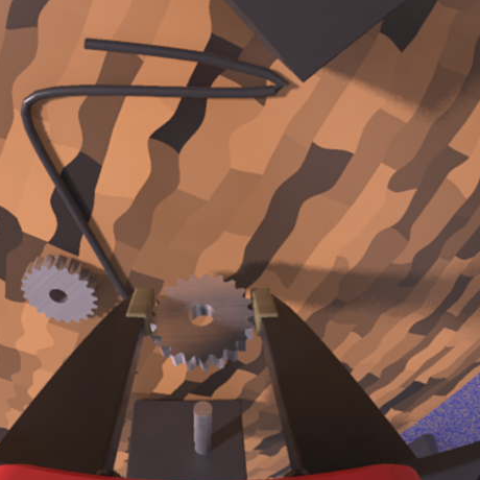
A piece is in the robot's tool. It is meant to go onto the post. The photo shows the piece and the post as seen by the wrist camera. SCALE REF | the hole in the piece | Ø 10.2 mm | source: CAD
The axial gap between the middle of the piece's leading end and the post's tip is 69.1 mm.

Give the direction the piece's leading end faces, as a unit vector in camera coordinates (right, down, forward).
[0.08, 0.75, 0.65]
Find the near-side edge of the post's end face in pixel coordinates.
(202, 416)
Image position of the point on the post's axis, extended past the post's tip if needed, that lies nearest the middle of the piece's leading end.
(203, 326)
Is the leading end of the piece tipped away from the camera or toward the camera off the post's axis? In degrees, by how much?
Away, 10 degrees
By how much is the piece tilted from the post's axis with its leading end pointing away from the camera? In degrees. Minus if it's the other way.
+10
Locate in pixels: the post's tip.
(202, 408)
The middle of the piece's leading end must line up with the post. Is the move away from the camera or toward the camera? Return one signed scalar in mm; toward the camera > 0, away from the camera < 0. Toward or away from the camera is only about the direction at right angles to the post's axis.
0
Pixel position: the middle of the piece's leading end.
(203, 325)
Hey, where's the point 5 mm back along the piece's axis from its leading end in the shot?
(202, 319)
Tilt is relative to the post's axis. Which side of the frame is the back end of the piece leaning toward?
Left
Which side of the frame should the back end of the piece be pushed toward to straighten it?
Right
